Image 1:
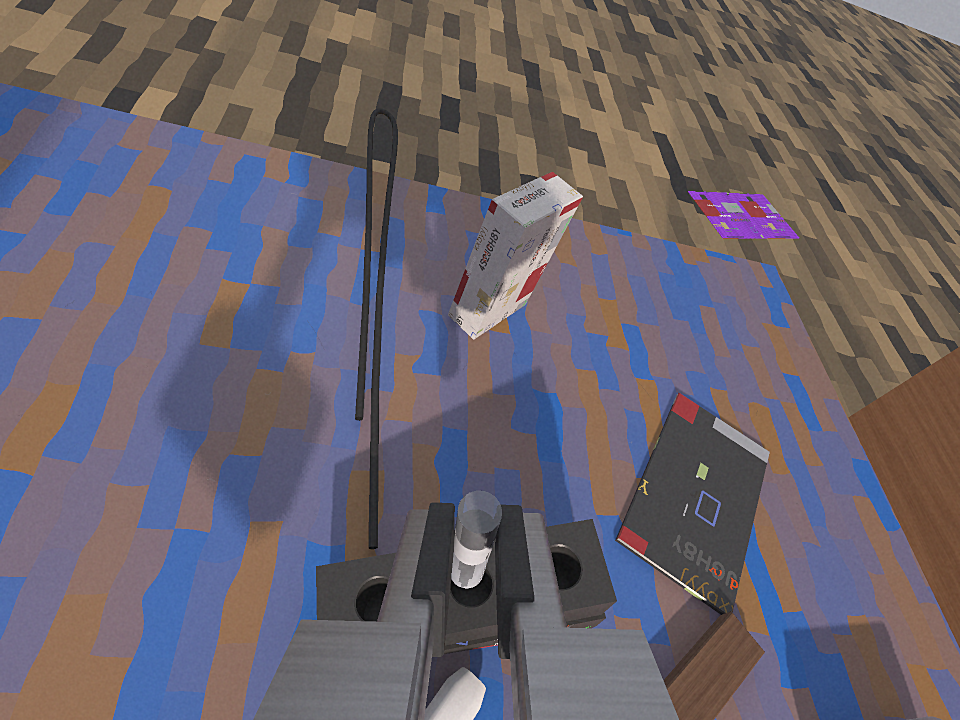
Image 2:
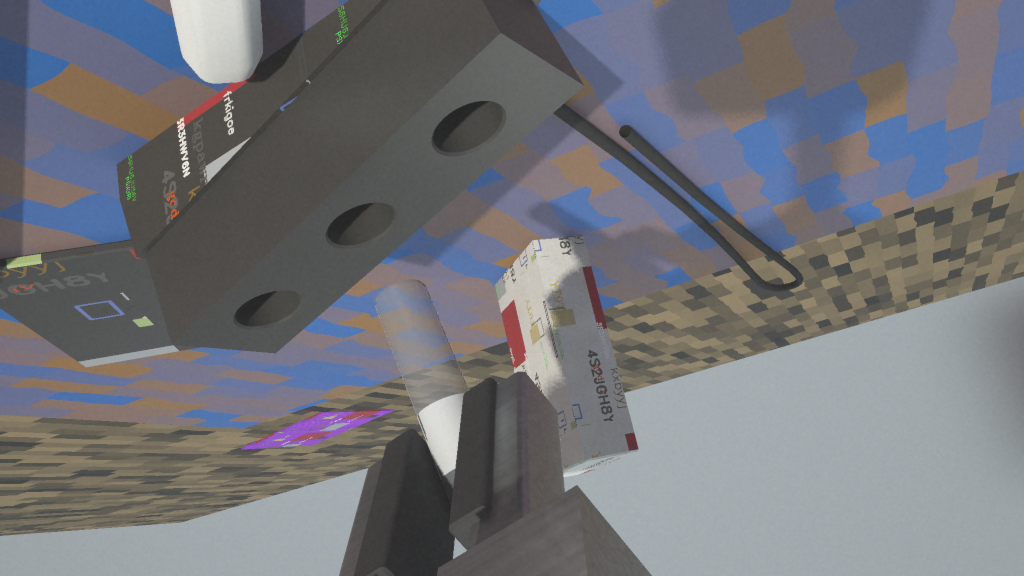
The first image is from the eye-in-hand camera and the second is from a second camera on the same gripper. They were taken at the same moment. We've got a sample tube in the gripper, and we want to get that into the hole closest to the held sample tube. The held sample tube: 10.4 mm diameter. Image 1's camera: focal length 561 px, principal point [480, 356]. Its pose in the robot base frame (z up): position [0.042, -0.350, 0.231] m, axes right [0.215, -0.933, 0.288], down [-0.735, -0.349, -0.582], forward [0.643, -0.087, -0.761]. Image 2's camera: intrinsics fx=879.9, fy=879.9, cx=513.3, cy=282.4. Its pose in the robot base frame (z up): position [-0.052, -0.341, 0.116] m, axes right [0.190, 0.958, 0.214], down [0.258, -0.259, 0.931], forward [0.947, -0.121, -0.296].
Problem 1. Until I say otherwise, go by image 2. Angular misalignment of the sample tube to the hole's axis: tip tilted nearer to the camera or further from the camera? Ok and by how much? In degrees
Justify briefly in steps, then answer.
If it were straight, the sample tube would be seen about 63° from end-on
It's seen about 66° from end-on
Its back end leans 66 - 63 = 3° further from the camera, so its tip points nearer to the camera
Answer: nearer, 3°
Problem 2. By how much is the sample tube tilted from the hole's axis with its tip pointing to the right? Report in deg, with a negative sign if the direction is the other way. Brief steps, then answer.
Tip at [399, 292]
30 mm back along its center line: [456, 436]
If it were straight, that would be at [459, 432]
The difference has a component of 4.2 px to the left
At about 5.71 px/mm, that's 4.2 / 5.71 = 0.7 mm
Its back end leans asin(0.7 / 30) = 1° that way, so its tip points to the right
Answer: +1
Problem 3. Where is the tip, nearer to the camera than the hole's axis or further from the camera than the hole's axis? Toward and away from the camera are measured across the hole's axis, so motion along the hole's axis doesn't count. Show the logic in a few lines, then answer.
Image 2: tip at [399, 292], hole at [362, 226]
Image 1: tip at [466, 571], hole at [471, 583]
Let g be the gap along the axis, d the offset away from image 2's camera, and s the offset to the right in image 2
s ≈ 1.6 mm
In image 2 it looks 14.2 mm out along the axis: 0.85 g + 0.52 d = 14.2
In image 1 it looks 3.1 mm out along the axis: 0.22 g + 0.93 d + 0.28 s = 3.1
Solving: g = 17.5 mm, d = -1.3 mm
Answer: nearer
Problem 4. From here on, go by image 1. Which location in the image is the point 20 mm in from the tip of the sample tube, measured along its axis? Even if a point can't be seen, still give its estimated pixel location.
[471, 550]
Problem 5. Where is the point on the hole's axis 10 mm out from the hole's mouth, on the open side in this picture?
[472, 575]
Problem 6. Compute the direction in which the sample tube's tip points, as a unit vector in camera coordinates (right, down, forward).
[-0.09, 0.59, 0.80]
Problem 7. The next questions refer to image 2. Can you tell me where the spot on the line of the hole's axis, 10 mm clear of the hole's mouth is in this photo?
[379, 267]
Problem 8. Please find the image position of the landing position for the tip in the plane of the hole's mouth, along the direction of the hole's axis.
[368, 220]
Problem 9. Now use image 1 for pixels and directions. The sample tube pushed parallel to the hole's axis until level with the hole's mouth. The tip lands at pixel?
[465, 584]
